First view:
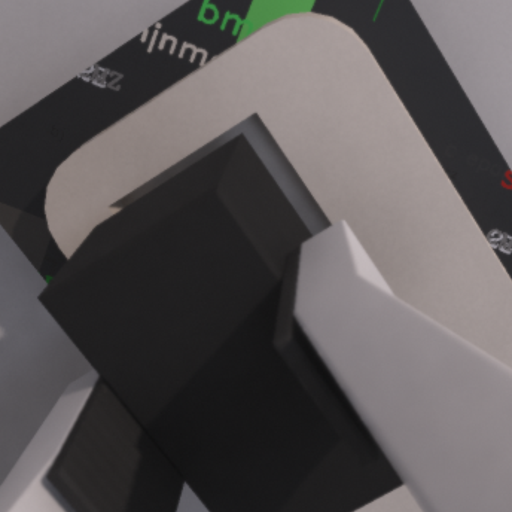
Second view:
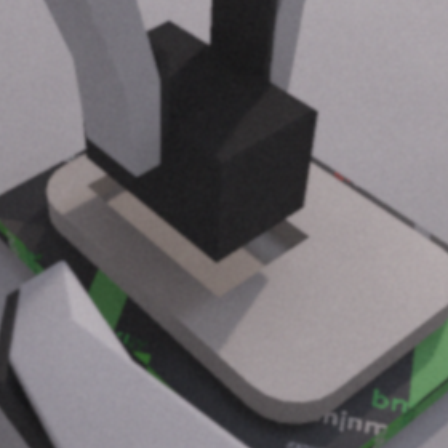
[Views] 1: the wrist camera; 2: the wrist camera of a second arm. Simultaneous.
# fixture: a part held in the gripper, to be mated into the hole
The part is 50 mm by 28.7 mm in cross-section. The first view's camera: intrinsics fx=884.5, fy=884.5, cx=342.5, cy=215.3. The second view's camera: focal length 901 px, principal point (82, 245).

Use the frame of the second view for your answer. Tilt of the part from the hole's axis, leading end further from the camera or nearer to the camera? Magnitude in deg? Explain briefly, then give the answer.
Leading end at (190, 183)
30 mm back along its center line: (193, 86)
If it were straight, that would be at (193, 86)
The difference has a component of 0.0 px further from the camera
At about 2.61 px/mm, that's 0.0 / 2.61 = 0.0 mm
Its tail end leans asin(0.0 / 30) = 0° that way
So: 0 deg

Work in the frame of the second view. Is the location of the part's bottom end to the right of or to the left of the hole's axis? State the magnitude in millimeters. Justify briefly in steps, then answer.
Leading end at (190, 183), hole at (193, 210)
Gap along the axis ≈ 9.2 mm
Pushed straight in, it lands at (190, 210)
Its miss has a component of 3.9 px to the left
Scale that way ≈ 3.86 px/mm
Offset = 3.9 / 3.86 = 1.0 mm
So: 1.0 mm left

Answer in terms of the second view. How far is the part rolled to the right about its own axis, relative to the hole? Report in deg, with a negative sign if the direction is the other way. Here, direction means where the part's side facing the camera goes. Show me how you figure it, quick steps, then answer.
Across its leading end, its midline runs from (149, 208) to (230, 160)
Matched to the hole, that would run from (149, 208) to (230, 160)
So it's rolled about 0°
So: 0

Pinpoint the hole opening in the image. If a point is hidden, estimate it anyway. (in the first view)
(266, 280)

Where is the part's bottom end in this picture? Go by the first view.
(256, 300)

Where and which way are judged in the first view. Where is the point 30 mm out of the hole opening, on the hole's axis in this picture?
(250, 359)

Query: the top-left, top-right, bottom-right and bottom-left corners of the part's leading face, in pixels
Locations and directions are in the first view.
(102, 225), (241, 137), (401, 371), (269, 445)

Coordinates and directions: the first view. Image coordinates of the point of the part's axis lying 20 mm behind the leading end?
(244, 355)

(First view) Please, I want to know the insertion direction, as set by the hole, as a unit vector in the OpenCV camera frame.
[-0.01, -0.31, 0.95]

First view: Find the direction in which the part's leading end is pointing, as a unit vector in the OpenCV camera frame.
[-0.01, -0.31, 0.95]

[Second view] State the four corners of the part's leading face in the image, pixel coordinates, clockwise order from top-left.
(90, 159), (168, 117), (299, 209), (216, 262)

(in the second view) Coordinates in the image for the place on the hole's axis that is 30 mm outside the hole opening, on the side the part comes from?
(196, 118)

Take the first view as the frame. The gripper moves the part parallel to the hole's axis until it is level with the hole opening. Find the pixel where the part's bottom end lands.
(260, 279)

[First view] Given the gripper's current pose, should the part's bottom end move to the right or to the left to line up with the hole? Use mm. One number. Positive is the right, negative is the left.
1.0

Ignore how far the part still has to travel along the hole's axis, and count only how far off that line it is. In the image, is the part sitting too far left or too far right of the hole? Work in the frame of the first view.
Left
